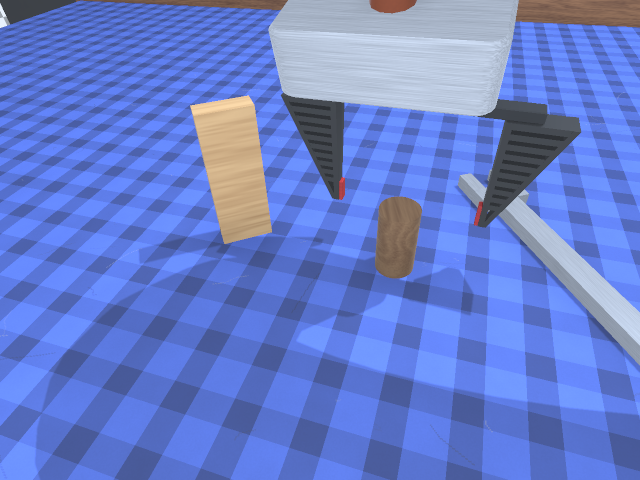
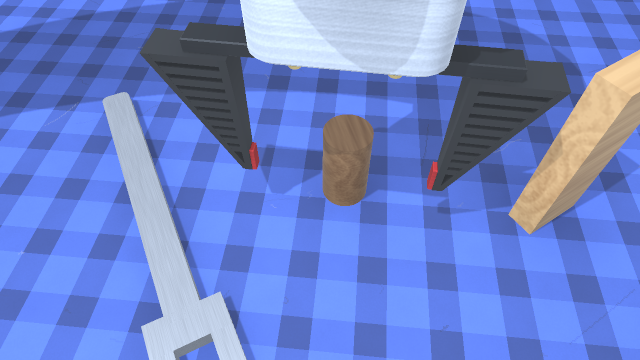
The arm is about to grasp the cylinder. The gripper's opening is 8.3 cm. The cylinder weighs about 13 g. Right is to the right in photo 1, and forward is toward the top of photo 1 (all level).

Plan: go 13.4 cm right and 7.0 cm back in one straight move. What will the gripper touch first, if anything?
The cylinder
